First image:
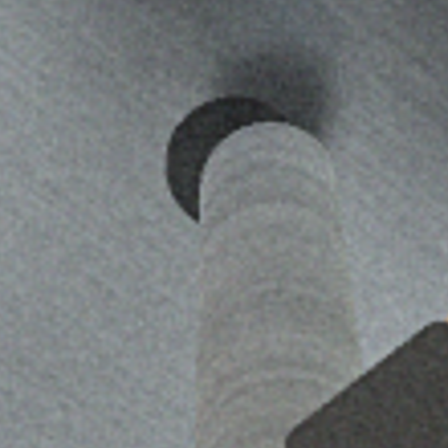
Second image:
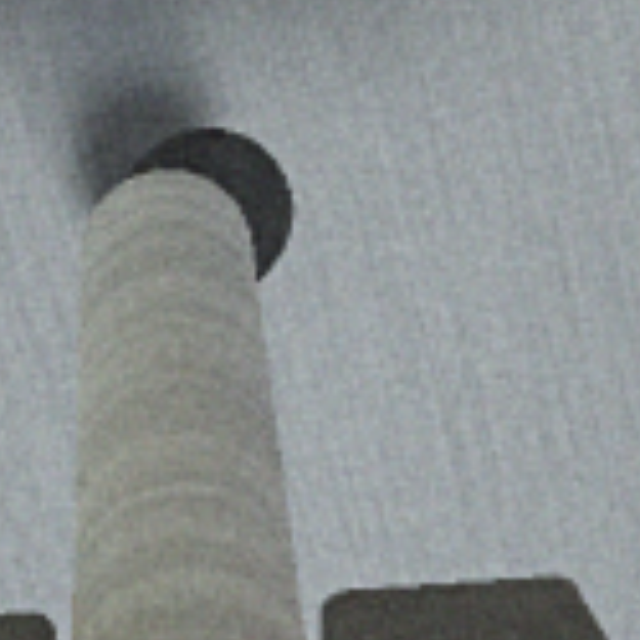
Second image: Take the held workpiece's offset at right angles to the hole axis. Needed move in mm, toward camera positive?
-1.1 mm
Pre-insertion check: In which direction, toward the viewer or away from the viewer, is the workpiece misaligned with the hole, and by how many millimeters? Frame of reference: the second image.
Toward the viewer, 1.1 mm
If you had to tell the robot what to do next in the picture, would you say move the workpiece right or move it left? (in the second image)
I'd say move it right.
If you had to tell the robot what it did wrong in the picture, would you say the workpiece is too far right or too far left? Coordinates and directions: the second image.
I'd say it's too far left.
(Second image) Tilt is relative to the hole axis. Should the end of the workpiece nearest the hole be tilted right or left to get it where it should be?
left
